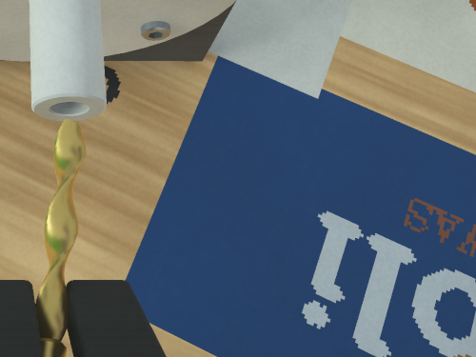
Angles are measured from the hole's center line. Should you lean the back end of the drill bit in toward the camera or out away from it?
away

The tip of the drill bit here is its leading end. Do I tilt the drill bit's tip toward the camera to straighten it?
Yes.

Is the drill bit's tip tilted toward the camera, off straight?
No.

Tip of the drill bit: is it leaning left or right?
Right.
